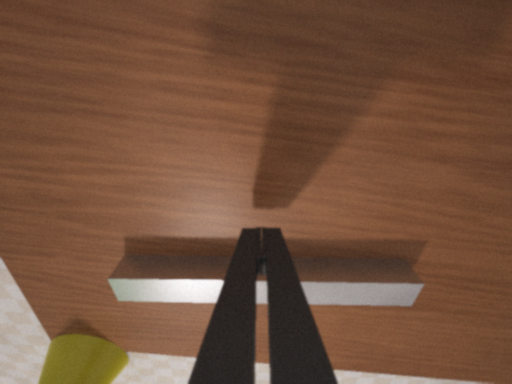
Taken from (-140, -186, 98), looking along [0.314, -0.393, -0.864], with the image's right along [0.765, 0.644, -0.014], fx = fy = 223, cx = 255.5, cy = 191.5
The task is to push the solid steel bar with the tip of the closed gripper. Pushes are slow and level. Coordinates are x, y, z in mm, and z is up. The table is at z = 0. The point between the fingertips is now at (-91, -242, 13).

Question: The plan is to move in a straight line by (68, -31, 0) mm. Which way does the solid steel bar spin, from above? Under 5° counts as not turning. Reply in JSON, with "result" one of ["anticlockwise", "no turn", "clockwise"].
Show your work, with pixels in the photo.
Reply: The push goes from (261, 235) to (309, 315).
In the photo, it goes mostly down.
The center of mass is at (264, 279). Projected to the push's height, it's at (264, 286).
The push's line passes right of the center of mass.
Pushing down, right of the center of mass, turns it clockwise.
Answer: {"result": "clockwise"}

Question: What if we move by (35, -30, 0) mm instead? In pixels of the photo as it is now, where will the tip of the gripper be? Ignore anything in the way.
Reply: (273, 294)

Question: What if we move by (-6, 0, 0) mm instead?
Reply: (251, 229)

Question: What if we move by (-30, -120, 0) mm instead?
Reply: (107, 317)
